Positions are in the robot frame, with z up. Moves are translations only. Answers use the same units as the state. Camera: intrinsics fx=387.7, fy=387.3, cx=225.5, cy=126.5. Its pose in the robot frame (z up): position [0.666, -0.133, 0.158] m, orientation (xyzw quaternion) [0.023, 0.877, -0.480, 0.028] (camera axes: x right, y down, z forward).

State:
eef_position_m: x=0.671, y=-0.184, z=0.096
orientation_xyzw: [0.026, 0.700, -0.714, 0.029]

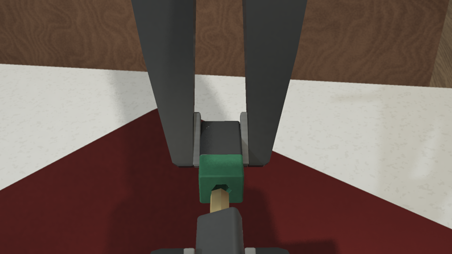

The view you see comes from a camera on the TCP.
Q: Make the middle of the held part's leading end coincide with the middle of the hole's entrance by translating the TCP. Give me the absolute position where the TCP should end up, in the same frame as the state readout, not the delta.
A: x=0.671, y=-0.197, z=0.085
